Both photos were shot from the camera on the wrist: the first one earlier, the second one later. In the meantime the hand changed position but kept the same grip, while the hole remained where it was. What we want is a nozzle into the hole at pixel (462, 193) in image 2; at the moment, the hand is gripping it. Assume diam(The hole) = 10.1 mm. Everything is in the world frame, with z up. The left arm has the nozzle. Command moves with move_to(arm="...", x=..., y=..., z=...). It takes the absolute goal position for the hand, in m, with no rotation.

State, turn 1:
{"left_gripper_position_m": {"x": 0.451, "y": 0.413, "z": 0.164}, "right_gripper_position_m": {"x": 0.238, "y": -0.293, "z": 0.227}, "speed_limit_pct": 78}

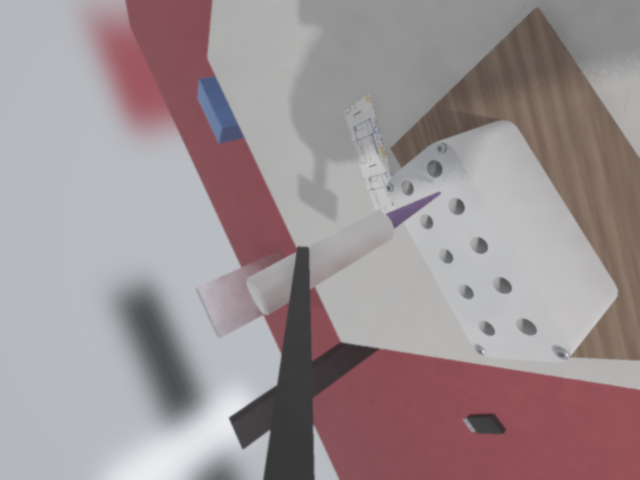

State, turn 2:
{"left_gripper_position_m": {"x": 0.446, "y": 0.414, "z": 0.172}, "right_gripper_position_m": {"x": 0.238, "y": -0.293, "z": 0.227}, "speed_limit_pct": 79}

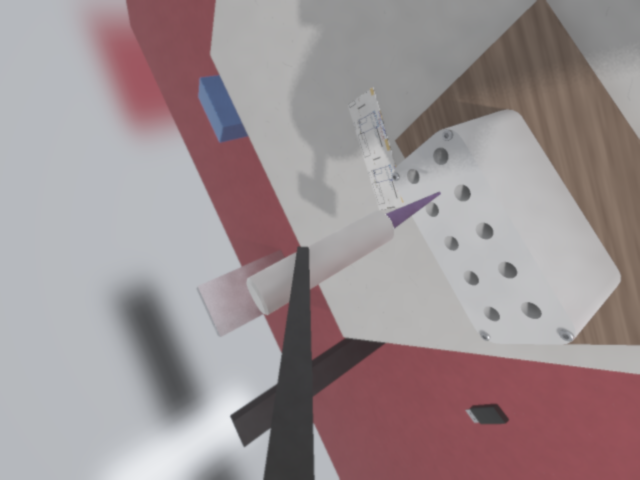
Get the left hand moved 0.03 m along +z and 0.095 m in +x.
move_to(arm="left", x=0.541, y=0.414, z=0.202)
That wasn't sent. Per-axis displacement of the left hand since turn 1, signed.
{"x": -0.005, "y": 0.001, "z": 0.008}
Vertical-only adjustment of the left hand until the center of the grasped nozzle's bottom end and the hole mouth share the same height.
move_to(arm="left", x=0.446, y=0.414, z=0.154)
